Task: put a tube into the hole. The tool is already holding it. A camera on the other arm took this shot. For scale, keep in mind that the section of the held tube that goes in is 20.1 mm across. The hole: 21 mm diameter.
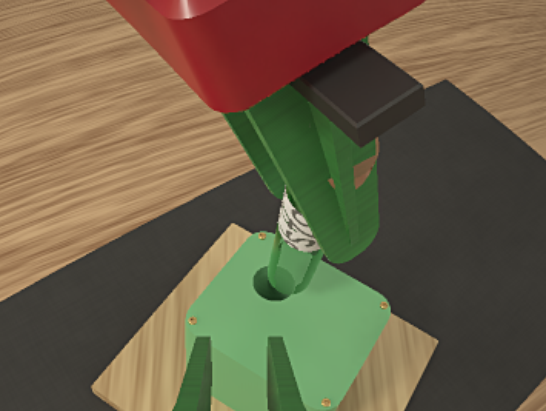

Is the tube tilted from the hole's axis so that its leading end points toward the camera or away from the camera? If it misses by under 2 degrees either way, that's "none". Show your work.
If it were straight, the tube would be seen about 35° from end-on
It's seen about 18° from end-on
Its top leans 35 - 18 = 17° toward the camera, so its leading end points away from the camera
Answer: Away
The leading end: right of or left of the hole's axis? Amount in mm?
6.1 mm right
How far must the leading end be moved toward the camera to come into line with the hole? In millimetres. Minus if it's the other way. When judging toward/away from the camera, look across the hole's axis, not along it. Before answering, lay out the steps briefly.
Leading end at [289, 273], hole at [273, 283]
Gap along the axis ≈ 23.0 mm
Pushed straight in, it lands at [282, 300]
Its miss has a component of 14.6 px toward the camera
Scale that way ≈ 1.72 px/mm
Offset = 14.6 / 1.72 = 8.5 mm
Answer: -8.5
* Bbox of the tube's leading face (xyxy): [269, 254, 309, 292]
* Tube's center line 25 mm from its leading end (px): [295, 255]
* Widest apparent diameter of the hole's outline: 42 px
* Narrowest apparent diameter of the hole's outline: 35 px
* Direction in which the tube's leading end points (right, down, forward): [-0.02, 0.28, 0.96]
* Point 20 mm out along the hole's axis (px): [279, 259]
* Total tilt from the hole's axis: 17 degrees
